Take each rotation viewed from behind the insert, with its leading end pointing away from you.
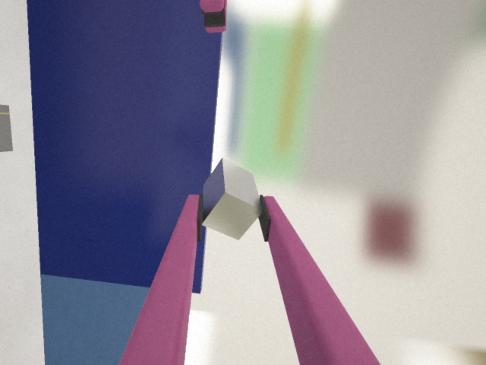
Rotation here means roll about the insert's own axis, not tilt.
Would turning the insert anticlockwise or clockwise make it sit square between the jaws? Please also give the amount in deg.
anticlockwise, 29 degrees
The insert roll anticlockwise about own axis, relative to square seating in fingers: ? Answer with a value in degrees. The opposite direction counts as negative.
-29
